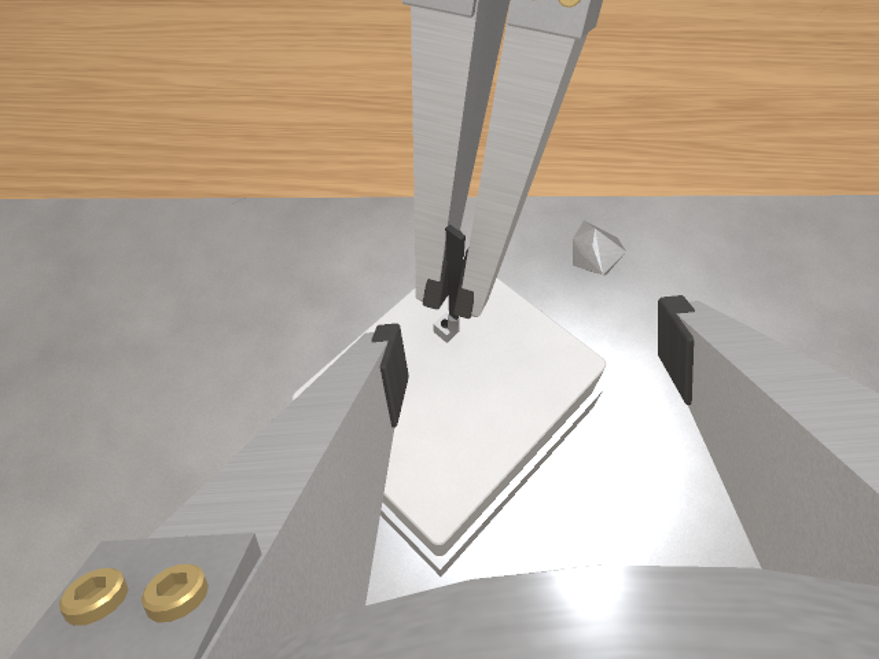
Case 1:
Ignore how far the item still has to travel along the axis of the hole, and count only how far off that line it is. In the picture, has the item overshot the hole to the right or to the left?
It has overshot to the right.
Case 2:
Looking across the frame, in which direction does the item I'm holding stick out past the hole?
To the right.
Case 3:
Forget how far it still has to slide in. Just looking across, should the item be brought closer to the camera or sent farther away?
farther away
